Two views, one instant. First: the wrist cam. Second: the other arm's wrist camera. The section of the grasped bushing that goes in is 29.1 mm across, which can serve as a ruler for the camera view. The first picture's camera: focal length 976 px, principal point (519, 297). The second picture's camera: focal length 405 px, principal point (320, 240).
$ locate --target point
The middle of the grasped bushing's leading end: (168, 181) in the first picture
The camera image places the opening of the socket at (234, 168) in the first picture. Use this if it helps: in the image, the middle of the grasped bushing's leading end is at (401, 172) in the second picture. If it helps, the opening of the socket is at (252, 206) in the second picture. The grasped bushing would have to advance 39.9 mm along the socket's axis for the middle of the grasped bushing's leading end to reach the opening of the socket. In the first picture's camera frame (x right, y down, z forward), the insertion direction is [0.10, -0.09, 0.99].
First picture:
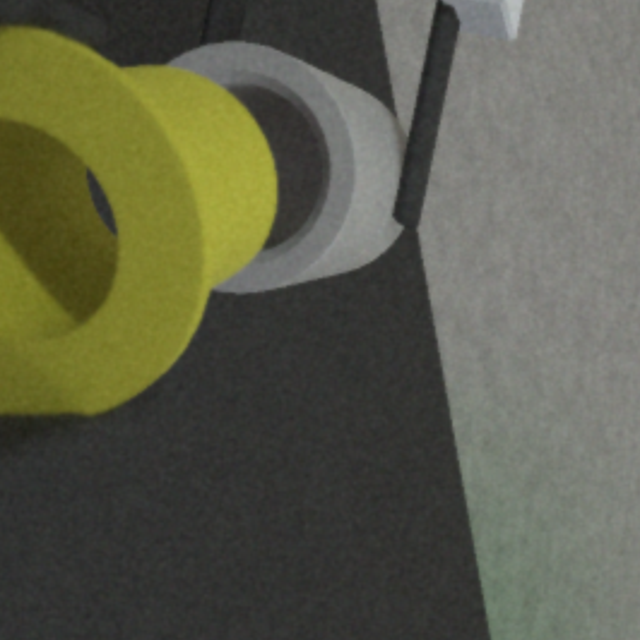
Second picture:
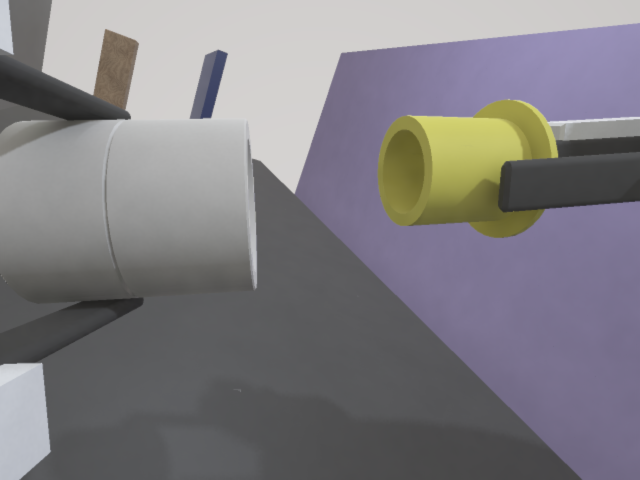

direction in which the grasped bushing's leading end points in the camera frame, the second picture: [-0.95, 0.06, -0.30]
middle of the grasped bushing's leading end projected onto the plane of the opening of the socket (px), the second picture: (250, 176)
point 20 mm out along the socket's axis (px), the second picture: (330, 203)
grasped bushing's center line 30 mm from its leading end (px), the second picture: (493, 170)

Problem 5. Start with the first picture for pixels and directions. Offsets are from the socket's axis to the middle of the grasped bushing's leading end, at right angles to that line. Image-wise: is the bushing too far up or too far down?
Too far down

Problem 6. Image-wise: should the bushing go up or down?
Up

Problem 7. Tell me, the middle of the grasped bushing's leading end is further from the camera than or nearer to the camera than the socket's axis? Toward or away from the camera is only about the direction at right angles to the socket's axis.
nearer

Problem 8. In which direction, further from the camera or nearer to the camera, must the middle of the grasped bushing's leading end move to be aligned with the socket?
further

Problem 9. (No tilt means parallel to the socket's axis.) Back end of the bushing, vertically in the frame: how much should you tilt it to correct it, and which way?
10.7°, up

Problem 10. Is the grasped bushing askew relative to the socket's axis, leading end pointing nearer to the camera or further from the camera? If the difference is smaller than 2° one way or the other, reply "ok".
ok

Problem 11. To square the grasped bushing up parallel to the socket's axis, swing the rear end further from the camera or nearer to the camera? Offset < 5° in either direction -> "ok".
ok
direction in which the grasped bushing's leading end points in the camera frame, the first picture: [0.13, -0.27, 0.95]
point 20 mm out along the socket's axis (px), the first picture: (182, 163)
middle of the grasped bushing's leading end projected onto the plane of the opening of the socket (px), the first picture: (275, 188)

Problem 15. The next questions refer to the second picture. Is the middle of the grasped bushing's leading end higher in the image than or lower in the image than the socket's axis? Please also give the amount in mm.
higher, 7.4 mm
